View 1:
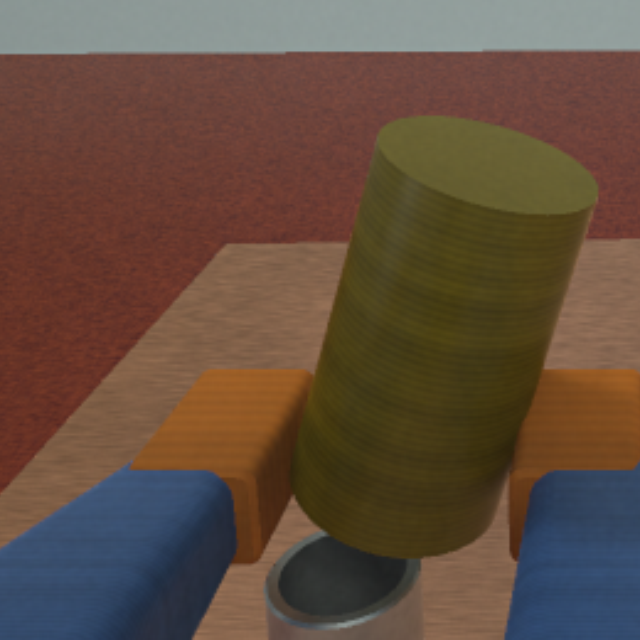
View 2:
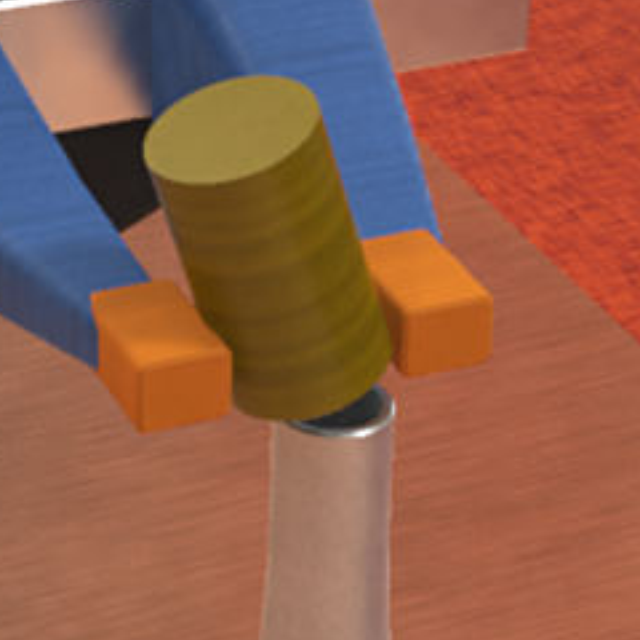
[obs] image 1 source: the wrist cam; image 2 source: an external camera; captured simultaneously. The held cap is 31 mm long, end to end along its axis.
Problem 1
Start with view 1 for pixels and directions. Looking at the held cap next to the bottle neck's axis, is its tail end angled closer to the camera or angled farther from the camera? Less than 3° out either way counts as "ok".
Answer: closer

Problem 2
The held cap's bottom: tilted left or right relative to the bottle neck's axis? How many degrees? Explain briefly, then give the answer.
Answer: Bottom at (396, 483)
30 mm back along its center line: (488, 170)
If it were straight, that would be at (378, 152)
The difference has a component of 106.2 px right
At about 12.63 px/mm, that's 106.2 / 12.63 = 8.4 mm
Its tail end leans asin(8.4 / 30) = 16° that way, so its bottom points left
=> left, 16°
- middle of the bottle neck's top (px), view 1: (343, 570)
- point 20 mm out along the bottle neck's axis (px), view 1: (329, 356)
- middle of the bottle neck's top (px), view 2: (333, 402)
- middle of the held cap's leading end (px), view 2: (308, 366)
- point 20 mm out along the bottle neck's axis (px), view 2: (340, 237)
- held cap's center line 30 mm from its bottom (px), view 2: (233, 134)
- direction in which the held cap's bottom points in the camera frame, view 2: [0.28, 0.81, 0.52]
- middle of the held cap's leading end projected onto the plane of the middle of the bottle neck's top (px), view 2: (306, 421)
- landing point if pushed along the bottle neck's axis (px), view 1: (399, 551)

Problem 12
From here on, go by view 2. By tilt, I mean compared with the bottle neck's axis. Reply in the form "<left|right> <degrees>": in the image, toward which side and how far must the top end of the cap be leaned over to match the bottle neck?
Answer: right 16

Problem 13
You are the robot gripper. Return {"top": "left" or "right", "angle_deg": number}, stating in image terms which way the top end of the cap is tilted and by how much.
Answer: {"top": "left", "angle_deg": 16}
